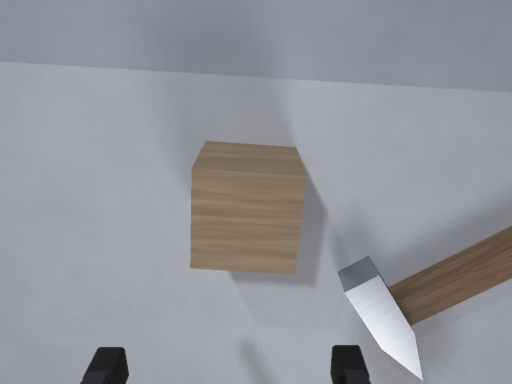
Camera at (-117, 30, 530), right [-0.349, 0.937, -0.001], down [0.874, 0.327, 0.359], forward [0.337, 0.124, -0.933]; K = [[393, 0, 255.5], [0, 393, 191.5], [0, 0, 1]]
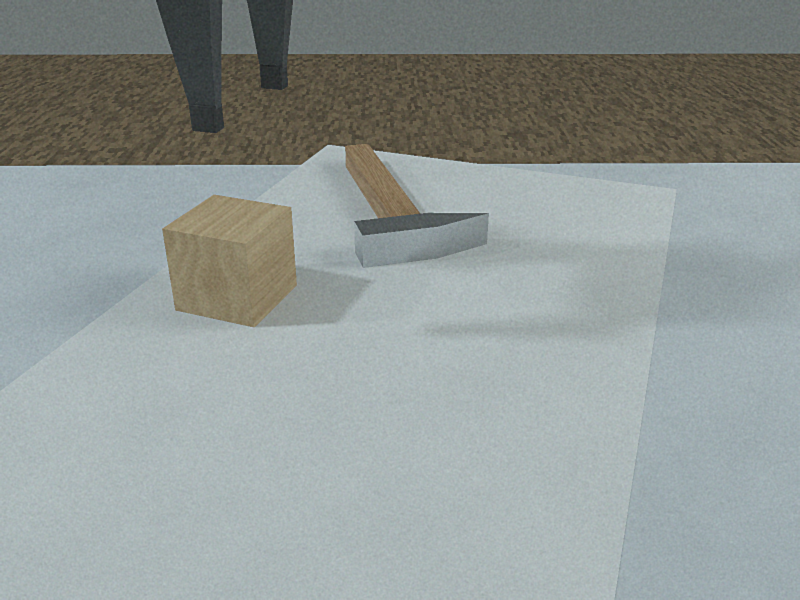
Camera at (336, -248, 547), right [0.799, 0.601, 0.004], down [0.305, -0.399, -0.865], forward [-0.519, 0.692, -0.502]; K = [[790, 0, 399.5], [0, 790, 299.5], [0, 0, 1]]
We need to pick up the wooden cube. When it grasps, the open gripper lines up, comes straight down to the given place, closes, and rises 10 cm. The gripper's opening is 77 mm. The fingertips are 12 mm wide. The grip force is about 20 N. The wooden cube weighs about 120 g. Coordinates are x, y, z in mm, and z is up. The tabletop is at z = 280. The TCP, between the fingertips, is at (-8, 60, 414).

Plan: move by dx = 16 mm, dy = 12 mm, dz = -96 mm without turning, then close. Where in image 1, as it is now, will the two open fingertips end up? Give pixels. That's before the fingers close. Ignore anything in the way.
(186, 267) and (310, 266)

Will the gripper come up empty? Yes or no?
Yes
